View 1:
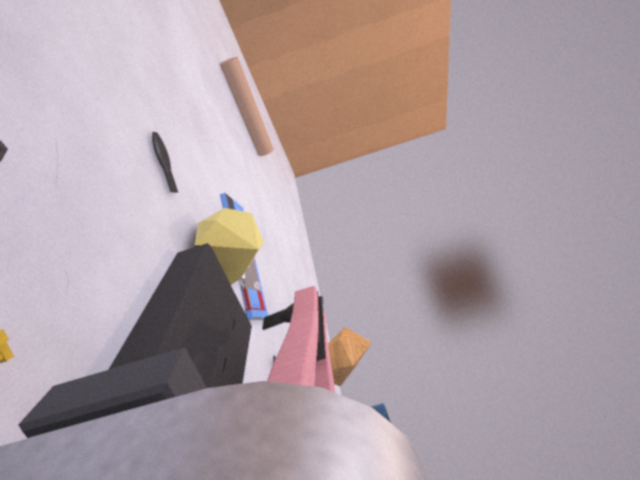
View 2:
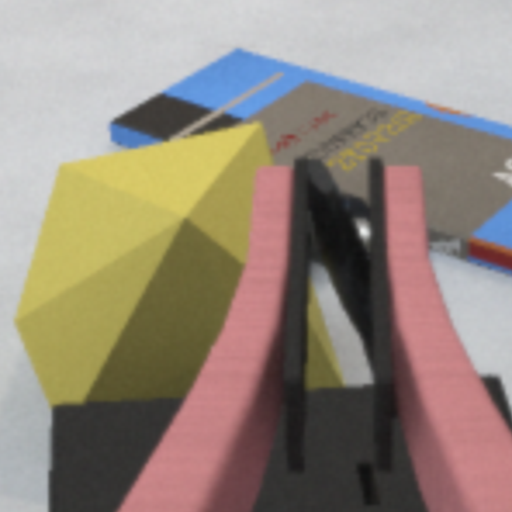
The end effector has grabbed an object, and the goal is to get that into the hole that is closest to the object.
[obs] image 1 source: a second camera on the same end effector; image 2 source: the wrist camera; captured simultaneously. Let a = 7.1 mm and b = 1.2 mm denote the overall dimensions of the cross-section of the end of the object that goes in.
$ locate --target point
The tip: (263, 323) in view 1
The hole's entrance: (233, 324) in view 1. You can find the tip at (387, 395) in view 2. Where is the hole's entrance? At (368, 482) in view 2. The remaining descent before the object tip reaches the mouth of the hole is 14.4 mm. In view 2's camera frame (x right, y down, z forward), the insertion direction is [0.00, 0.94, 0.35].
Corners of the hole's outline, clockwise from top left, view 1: (234, 318), (235, 321), (233, 331), (232, 328)
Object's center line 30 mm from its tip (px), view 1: (319, 302)
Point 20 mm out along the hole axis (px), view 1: (274, 313)
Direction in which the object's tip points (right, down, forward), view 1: [-0.85, 0.39, 0.35]
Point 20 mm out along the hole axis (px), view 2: (367, 334)
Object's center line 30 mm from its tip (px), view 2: (324, 187)
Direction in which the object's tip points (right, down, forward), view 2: [0.20, 0.82, 0.54]
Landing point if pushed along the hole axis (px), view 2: (387, 500)
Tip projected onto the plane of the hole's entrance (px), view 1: (234, 332)
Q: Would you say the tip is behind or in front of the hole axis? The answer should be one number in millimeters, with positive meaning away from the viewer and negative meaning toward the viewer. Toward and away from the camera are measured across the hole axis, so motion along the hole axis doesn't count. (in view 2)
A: -3.2
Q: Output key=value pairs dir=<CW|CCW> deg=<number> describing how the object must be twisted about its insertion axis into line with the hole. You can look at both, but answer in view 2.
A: dir=CW deg=9
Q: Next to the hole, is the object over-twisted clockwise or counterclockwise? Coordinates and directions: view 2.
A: counterclockwise
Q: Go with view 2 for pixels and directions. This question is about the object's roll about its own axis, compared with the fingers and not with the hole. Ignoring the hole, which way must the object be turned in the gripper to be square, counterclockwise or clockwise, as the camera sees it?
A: It must be turned clockwise in the gripper.
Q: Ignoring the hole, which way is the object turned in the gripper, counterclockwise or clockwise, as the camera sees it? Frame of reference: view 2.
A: It's turned counterclockwise in the gripper.
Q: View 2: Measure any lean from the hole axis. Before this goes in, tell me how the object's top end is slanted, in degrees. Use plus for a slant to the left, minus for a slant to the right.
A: +12°
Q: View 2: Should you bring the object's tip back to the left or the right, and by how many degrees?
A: The left, 12°
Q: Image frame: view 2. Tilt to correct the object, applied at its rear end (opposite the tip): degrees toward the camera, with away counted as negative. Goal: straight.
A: -13°
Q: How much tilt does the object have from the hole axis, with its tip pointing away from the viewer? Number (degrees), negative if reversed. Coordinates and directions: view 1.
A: 17
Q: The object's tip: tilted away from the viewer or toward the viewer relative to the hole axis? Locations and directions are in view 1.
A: Away
